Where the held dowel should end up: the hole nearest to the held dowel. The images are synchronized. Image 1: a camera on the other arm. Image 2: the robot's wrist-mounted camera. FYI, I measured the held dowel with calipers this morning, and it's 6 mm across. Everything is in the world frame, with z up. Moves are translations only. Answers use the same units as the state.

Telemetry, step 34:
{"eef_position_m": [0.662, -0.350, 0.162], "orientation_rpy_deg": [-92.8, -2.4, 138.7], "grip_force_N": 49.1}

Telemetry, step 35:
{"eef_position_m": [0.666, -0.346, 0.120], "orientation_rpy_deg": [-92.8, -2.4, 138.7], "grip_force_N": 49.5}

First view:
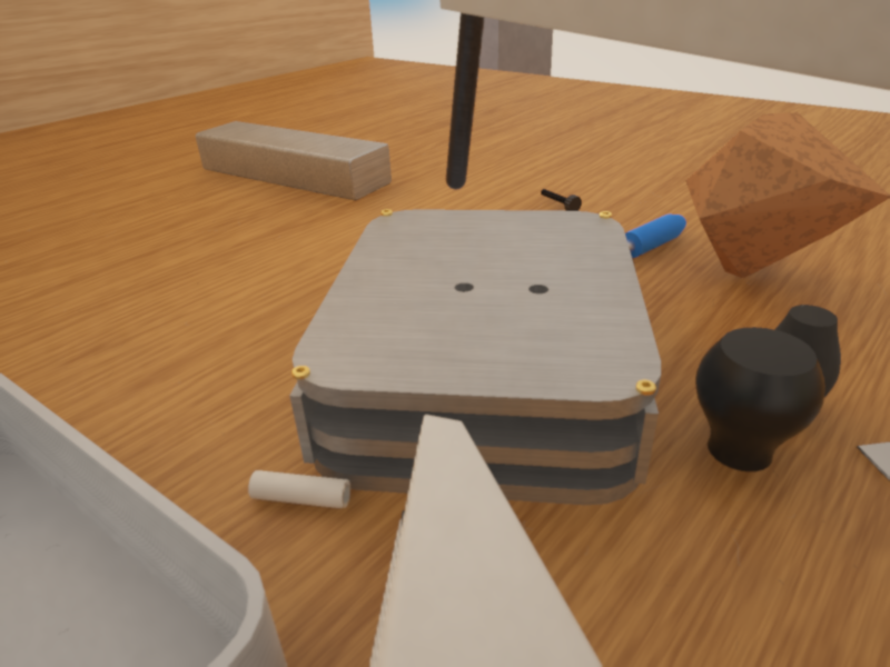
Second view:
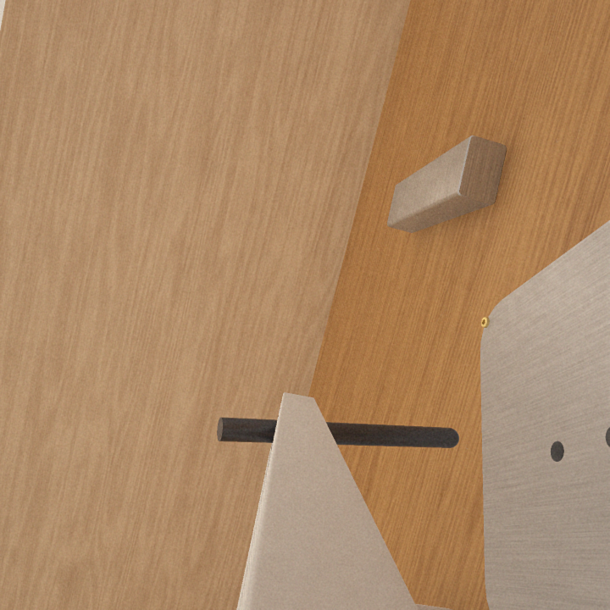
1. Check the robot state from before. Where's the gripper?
[0.666, -0.346, 0.120]

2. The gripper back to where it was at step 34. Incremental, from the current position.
[-0.004, -0.004, 0.042]

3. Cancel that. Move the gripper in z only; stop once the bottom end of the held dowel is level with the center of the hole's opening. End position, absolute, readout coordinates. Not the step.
[0.666, -0.346, 0.087]
